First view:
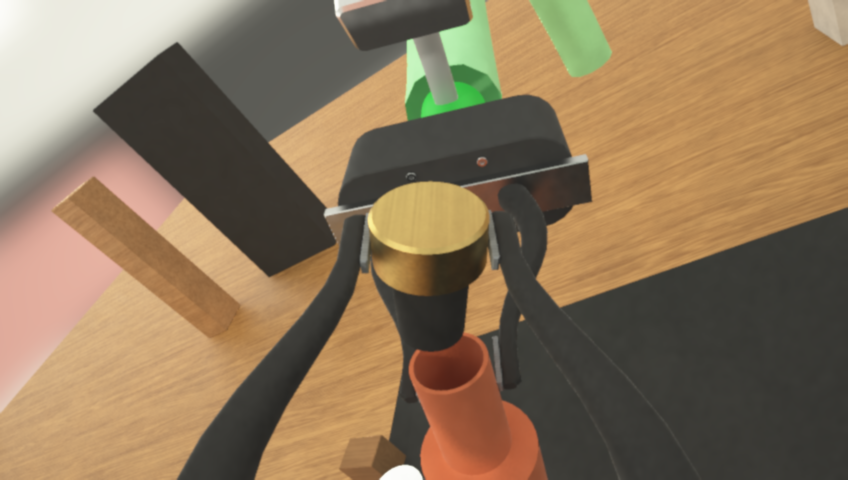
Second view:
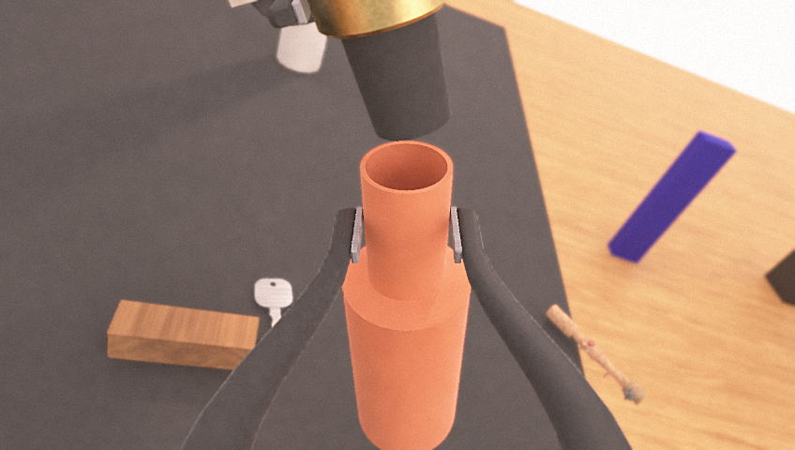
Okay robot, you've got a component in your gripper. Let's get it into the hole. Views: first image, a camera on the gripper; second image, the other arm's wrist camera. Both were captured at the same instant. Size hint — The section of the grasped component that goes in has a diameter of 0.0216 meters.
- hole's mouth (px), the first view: (448, 361)
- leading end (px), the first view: (431, 325)
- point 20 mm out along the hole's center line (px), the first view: (431, 314)
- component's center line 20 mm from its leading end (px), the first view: (430, 275)
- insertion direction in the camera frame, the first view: [0.25, 0.81, 0.53]
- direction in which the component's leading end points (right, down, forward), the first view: [0.02, 0.79, 0.61]
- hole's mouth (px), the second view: (406, 165)
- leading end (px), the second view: (412, 120)
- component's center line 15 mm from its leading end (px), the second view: (397, 62)
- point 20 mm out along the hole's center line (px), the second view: (406, 97)
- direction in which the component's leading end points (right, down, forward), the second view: [0.24, 0.78, 0.58]
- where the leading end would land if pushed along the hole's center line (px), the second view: (412, 168)
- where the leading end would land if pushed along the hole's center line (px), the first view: (443, 358)

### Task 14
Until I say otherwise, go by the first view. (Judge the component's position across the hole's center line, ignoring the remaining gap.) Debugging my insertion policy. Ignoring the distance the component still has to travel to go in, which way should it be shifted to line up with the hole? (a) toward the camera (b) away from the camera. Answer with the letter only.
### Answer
a

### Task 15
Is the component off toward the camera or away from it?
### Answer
away

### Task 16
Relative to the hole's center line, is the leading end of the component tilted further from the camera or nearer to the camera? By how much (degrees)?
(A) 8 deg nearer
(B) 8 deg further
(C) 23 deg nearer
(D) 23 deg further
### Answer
B

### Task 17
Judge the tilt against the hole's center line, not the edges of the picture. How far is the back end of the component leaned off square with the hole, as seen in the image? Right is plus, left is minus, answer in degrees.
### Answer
12°
